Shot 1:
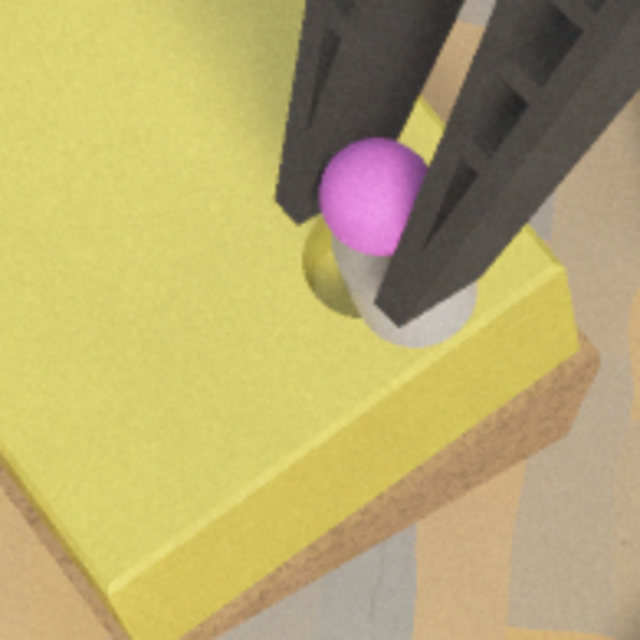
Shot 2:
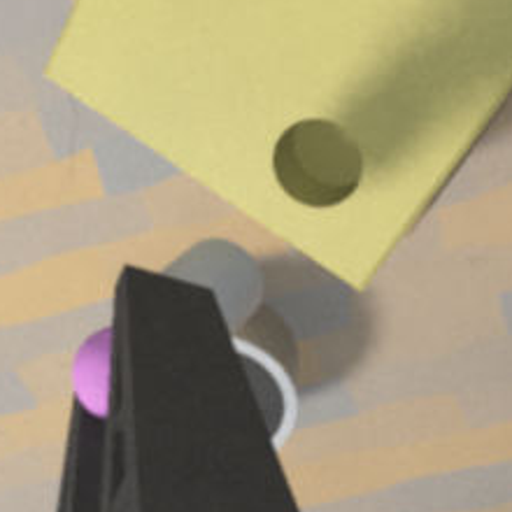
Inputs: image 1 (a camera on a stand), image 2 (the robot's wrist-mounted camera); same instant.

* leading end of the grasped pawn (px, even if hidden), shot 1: (416, 289)
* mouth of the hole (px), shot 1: (365, 259)
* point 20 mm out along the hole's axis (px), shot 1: (346, 196)
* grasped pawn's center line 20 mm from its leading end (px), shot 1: (392, 230)
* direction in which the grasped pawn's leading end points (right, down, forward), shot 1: [0.30, 0.37, 0.88]
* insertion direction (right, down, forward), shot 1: [0.27, 0.40, 0.87]
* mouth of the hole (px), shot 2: (316, 163)
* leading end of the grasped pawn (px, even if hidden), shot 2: (221, 279)
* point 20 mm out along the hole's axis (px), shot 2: (272, 209)
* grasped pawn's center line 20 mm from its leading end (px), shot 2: (158, 337)
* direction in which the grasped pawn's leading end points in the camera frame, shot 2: [0.46, -0.39, 0.80]
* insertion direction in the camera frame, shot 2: [0.43, -0.41, 0.81]
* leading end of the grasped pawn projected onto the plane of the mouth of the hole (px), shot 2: (270, 227)
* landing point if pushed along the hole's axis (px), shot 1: (433, 352)
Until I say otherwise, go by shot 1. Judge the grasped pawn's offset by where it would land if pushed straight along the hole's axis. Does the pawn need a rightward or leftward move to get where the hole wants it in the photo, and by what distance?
Leftward, 4.1 mm
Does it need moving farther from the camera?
Yes.
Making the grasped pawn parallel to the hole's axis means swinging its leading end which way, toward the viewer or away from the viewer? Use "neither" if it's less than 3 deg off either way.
neither
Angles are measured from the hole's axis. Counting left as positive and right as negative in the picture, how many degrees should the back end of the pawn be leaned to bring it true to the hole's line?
-2°
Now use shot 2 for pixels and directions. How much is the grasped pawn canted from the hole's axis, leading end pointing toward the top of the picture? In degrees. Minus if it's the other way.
-1
